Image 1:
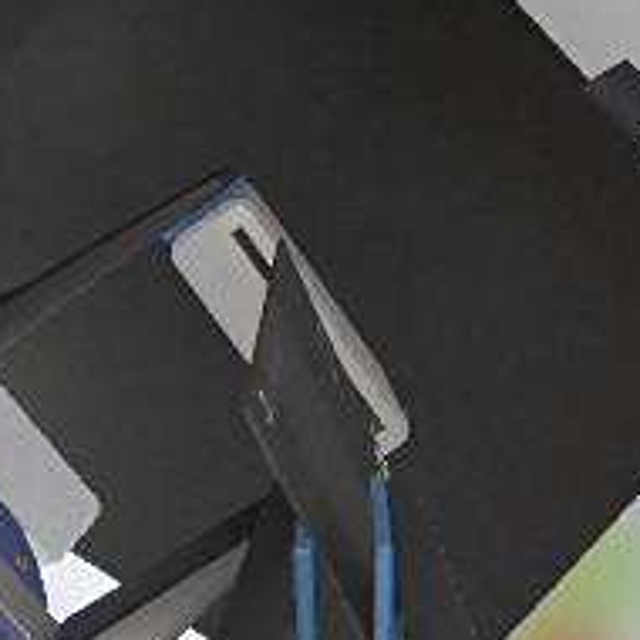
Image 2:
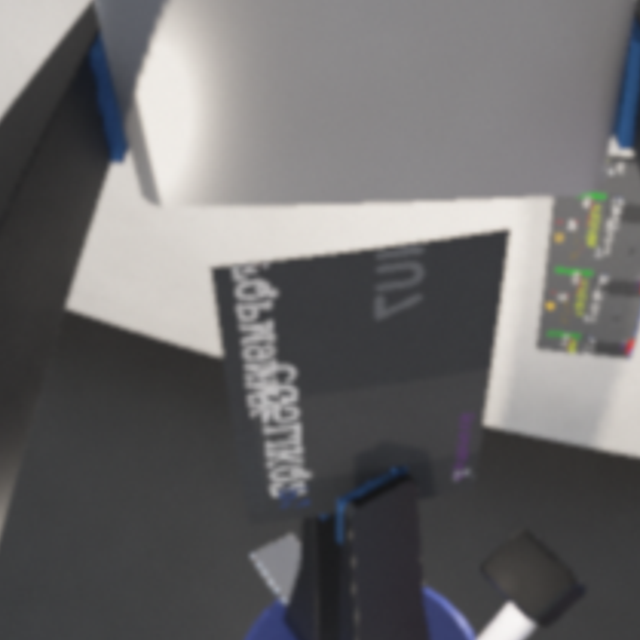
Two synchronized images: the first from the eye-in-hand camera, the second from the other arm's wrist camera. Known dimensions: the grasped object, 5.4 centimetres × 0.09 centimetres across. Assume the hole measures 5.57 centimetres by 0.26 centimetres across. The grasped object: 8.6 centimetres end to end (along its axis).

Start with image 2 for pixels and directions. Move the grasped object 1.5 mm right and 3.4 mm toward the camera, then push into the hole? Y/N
No. Swing the grasped object's tail end 6.3 degrees away from the camera, pivoting on its tip. Turn it 10.4 degrees counterclockwise, as seen from its tail end. Then make that move, and push it straight in.
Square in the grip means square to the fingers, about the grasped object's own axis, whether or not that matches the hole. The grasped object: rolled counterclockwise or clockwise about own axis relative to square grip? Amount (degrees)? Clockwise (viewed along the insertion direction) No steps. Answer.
22.5 degrees counterclockwise
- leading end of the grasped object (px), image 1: (339, 363)
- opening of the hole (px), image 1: (311, 333)
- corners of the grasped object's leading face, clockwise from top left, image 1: (281, 245), (285, 243), (392, 473), (388, 475)
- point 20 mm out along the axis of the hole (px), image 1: (316, 354)
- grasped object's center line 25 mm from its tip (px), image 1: (339, 411)
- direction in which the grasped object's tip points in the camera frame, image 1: [-0.01, -0.48, 0.88]
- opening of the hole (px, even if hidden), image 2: (369, 138)
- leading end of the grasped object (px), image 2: (363, 249)
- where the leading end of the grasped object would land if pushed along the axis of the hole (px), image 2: (358, 123)
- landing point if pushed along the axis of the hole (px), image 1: (327, 330)
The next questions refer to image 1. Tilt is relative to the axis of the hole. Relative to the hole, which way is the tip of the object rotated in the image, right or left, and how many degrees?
Right, 4.3 degrees
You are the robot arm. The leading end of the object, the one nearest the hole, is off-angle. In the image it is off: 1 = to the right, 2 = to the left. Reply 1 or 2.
1
